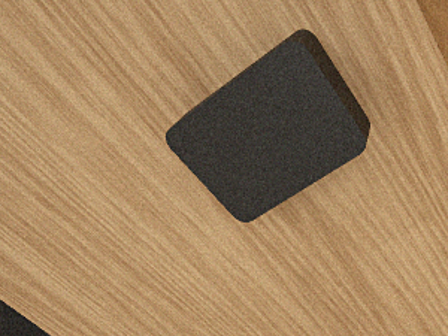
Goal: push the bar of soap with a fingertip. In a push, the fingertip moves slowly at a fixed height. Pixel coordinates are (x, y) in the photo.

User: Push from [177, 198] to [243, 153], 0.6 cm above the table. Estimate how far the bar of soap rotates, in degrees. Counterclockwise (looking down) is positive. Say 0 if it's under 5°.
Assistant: 0
